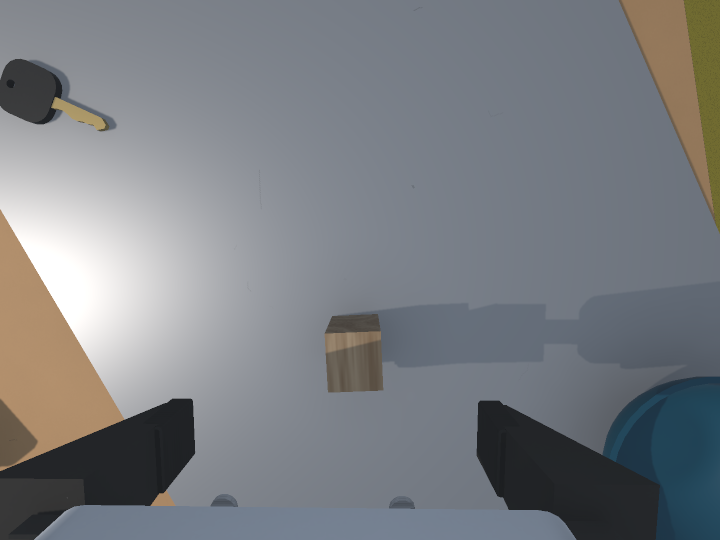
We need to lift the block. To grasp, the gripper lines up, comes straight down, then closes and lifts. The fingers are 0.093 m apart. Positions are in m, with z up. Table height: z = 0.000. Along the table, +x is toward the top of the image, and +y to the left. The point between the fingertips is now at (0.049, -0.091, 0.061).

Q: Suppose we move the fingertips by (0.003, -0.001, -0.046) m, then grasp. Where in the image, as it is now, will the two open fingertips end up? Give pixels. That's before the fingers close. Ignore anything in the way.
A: (243, 366) and (447, 367)

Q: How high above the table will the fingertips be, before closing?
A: 0.015 m

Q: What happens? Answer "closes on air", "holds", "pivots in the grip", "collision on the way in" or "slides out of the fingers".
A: holds

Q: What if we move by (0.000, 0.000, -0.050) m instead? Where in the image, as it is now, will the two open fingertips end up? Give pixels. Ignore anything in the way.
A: (245, 370) and (443, 371)
